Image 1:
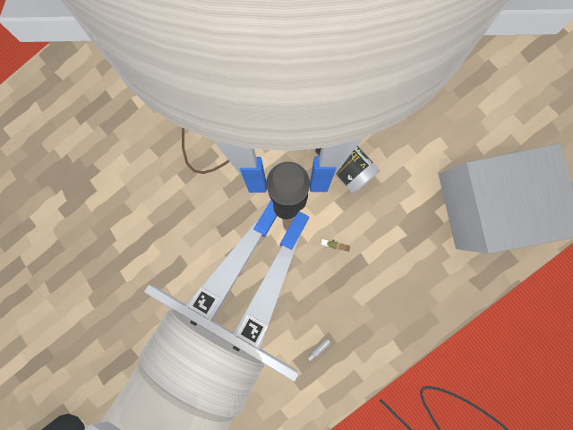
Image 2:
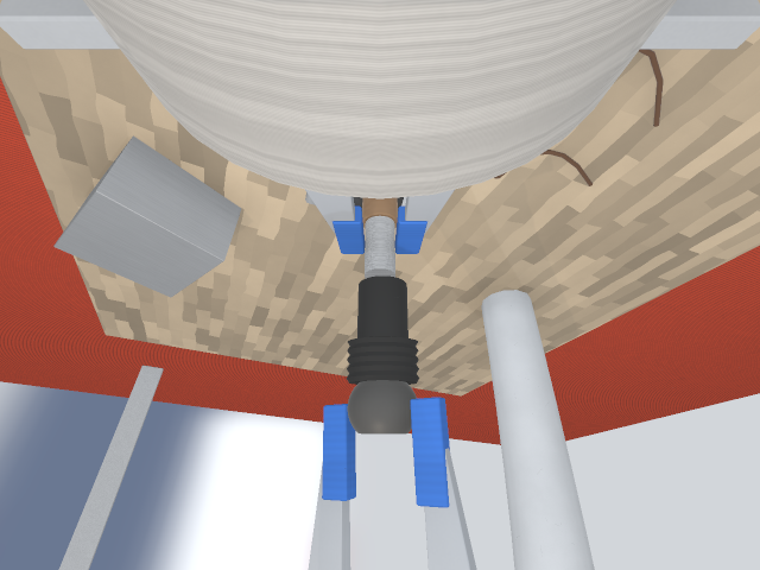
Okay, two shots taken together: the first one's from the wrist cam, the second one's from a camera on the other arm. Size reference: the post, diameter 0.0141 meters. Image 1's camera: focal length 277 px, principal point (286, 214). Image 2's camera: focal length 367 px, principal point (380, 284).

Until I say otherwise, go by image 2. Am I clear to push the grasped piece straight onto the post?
No. Tilt the grasped piece's back end 3° nearer to the camera, pivoting on its leading end. Move the grasped piece 1.2 mm to the left and 5.3 mm further from the camera. Then push it straight on.
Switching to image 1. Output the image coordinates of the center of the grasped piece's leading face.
(286, 206)
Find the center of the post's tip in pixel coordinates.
(290, 203)
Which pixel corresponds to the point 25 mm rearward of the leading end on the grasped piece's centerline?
(287, 196)
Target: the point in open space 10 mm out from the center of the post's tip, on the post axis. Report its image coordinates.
(290, 200)
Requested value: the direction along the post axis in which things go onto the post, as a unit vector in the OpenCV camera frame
[0.01, 0.20, 0.98]
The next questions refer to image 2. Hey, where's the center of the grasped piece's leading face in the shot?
(382, 284)
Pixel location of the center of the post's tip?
(379, 275)
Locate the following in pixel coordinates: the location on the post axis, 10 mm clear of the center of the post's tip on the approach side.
(379, 296)
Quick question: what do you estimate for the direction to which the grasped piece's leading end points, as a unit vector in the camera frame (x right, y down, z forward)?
[0.00, -0.93, 0.36]
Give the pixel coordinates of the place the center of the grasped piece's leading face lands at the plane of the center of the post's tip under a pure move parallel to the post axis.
(382, 270)
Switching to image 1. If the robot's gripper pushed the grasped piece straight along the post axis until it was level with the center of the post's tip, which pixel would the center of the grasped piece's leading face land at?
(286, 208)
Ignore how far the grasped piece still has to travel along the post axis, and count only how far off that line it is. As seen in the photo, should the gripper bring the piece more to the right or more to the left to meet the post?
It should bring it more to the right.
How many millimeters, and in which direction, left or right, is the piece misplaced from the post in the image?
3.6 mm, left
